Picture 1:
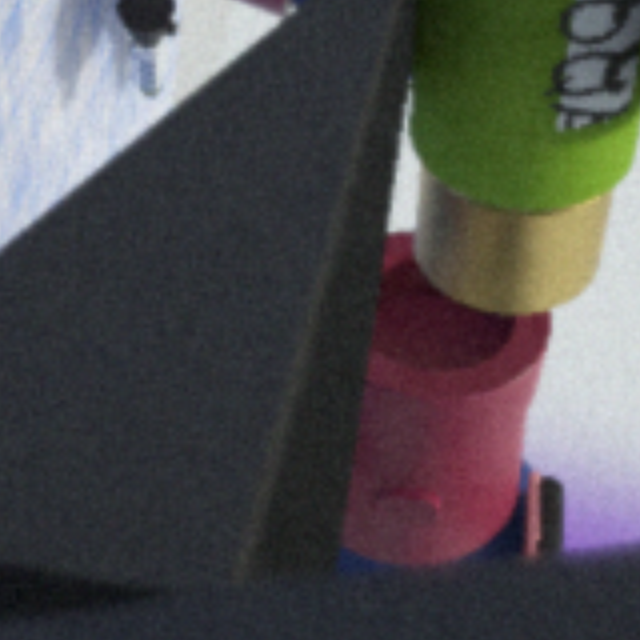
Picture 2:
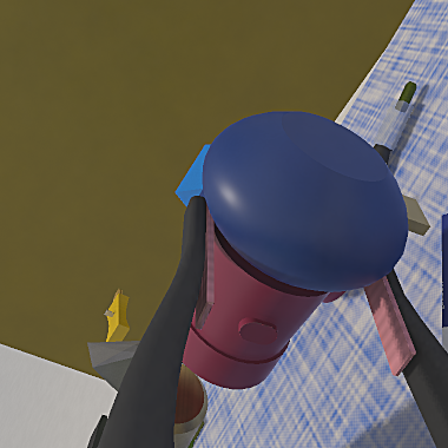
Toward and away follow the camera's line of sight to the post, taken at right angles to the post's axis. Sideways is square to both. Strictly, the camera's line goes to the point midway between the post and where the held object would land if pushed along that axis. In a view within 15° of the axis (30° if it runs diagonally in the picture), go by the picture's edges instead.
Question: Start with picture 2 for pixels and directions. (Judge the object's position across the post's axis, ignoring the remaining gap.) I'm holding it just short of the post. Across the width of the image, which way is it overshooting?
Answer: To the right.
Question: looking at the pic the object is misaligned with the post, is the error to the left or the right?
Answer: to the right
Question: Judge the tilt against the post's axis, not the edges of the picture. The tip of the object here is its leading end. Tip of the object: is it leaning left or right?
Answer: Left.
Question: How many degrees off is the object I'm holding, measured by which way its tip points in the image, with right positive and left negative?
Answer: -2°
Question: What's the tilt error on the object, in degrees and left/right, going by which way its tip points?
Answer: 2° left
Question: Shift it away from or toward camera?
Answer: Toward
